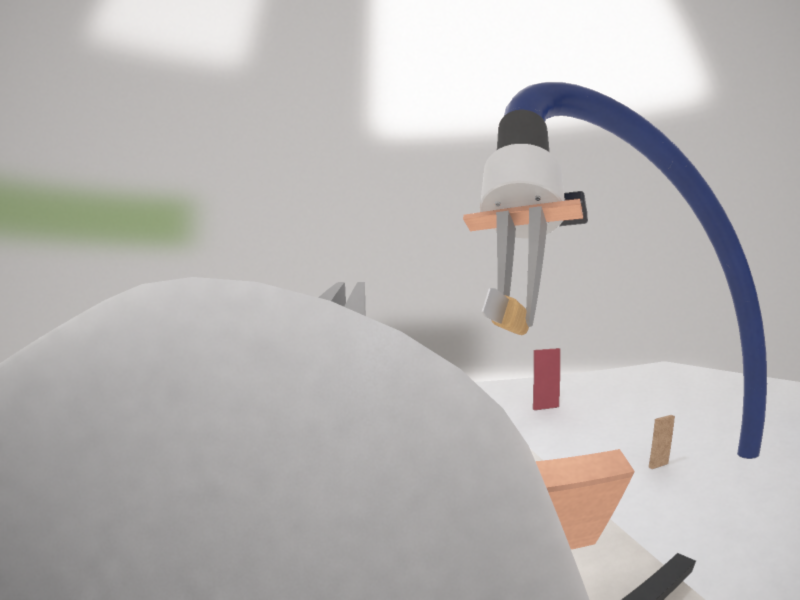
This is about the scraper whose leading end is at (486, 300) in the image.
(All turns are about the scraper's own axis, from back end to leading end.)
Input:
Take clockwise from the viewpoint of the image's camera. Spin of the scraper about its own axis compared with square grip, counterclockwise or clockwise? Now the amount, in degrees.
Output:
clockwise, 18°

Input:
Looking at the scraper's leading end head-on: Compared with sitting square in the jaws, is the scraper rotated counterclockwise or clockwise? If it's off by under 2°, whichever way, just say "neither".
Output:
clockwise

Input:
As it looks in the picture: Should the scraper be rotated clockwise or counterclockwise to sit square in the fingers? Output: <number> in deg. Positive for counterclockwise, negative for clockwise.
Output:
18

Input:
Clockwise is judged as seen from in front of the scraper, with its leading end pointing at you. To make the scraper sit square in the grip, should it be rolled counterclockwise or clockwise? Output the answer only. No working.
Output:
counterclockwise
